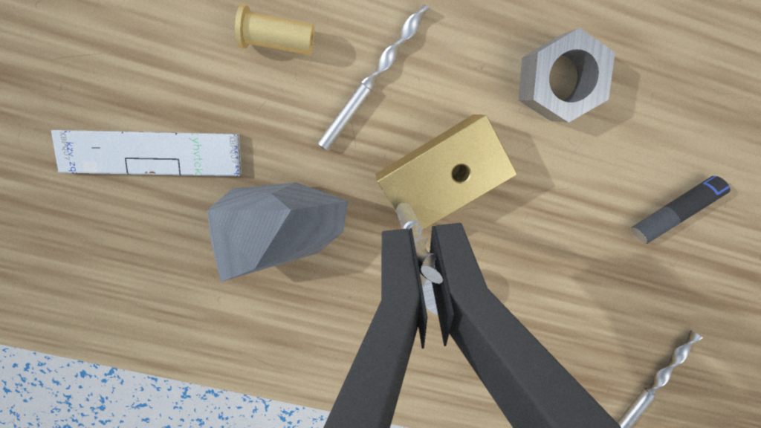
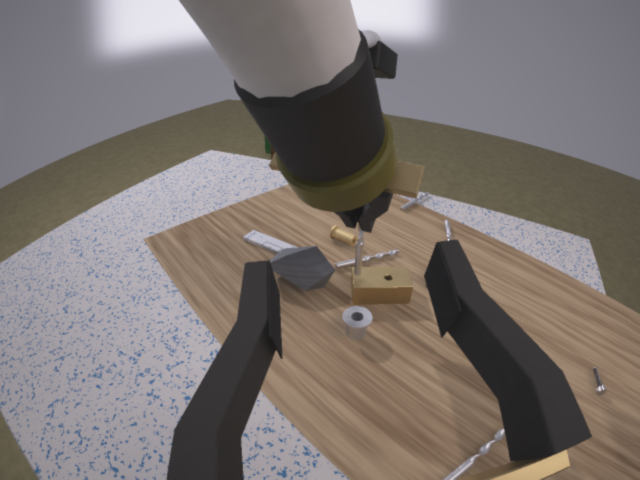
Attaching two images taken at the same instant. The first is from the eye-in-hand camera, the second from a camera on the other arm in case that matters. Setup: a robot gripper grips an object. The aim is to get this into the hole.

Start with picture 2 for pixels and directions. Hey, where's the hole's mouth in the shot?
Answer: (388, 277)
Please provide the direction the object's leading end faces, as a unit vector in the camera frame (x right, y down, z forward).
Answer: [-0.01, 0.86, 0.51]
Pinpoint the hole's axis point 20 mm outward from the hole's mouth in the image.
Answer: (391, 259)
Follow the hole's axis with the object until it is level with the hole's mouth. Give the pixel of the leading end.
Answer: (357, 277)
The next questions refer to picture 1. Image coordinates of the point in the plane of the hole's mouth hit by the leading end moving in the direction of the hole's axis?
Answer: (402, 207)
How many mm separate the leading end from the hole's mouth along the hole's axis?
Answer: 4 mm
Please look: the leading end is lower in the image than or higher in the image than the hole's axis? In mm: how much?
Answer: Lower, 15 mm
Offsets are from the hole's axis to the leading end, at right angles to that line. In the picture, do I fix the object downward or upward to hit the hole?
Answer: Fix it upward in the picture.
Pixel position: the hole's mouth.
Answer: (461, 173)
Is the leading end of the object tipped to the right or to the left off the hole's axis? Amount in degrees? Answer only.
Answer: Right, 1°
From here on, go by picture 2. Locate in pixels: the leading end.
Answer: (357, 273)
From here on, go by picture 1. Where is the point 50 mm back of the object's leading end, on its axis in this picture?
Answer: (419, 244)
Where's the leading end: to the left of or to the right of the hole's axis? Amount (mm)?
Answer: Left, 24 mm
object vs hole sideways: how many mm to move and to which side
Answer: 24 mm, right
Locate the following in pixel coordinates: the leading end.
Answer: (403, 209)
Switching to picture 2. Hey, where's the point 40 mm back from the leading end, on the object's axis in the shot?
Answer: (360, 234)
